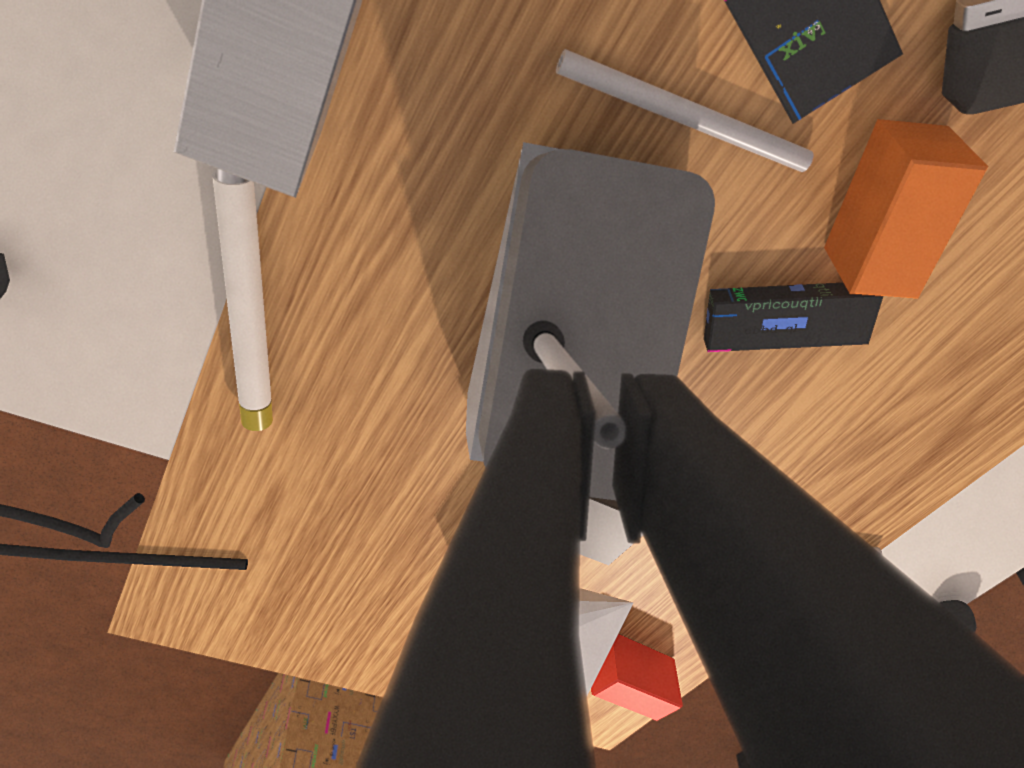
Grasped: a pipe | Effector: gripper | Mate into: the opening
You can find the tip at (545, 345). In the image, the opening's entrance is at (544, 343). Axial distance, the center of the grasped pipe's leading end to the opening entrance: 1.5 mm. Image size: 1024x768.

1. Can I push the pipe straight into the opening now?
Yes. It's lined up and straight, so guide it straight in.
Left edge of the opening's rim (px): (532, 343)
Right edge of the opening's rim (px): (557, 343)
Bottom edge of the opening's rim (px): (544, 355)
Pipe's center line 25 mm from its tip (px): (560, 365)
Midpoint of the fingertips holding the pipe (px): (598, 429)
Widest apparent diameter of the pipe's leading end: 23 px
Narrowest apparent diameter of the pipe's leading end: 22 px
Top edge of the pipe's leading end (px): (545, 333)
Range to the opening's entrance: 22.1 cm
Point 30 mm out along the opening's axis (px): (562, 367)
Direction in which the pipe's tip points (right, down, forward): [-0.10, -0.24, 0.96]
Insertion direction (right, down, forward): [-0.10, -0.24, 0.97]
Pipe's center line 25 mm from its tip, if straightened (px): (560, 365)
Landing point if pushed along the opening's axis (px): (544, 343)
